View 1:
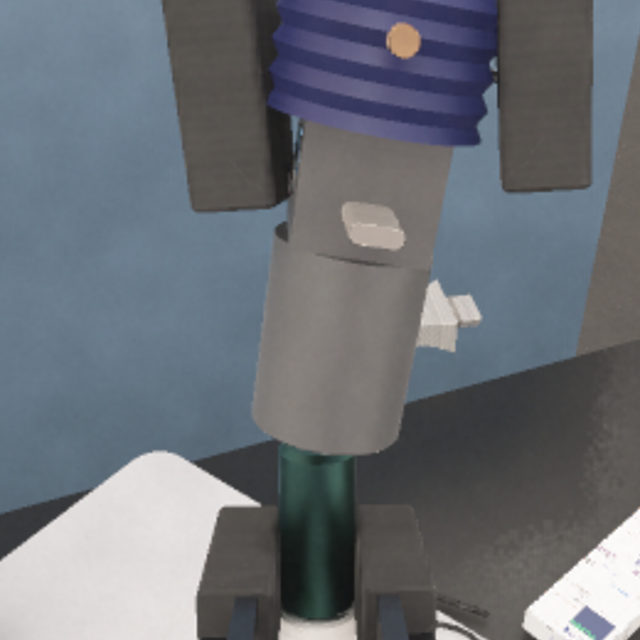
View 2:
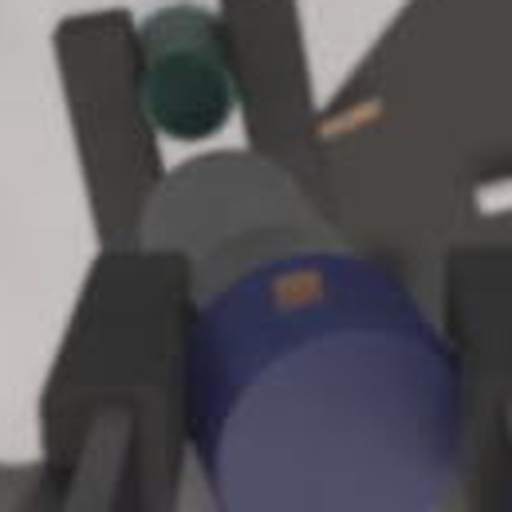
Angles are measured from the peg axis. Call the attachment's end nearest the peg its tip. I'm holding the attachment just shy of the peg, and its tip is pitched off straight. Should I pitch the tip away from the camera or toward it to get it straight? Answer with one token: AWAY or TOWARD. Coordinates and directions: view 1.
TOWARD
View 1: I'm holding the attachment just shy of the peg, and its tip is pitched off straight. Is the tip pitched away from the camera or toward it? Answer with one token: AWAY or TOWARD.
AWAY
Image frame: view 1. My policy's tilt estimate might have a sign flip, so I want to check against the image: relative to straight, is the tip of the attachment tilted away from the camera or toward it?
The tip is tilted away from the camera.
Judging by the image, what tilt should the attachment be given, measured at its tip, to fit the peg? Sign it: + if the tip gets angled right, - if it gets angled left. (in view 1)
8°
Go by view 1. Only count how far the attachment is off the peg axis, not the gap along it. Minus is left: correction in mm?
-1.1 mm
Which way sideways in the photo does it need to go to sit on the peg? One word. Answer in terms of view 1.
left
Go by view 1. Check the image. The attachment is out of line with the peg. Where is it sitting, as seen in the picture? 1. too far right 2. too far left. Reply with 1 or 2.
1
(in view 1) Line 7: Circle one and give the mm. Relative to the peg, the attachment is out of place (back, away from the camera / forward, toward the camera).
Forward, toward the camera, 13.0 mm
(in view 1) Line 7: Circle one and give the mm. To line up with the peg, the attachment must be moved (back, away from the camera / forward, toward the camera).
Back, away from the camera, 13.0 mm
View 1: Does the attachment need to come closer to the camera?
No.
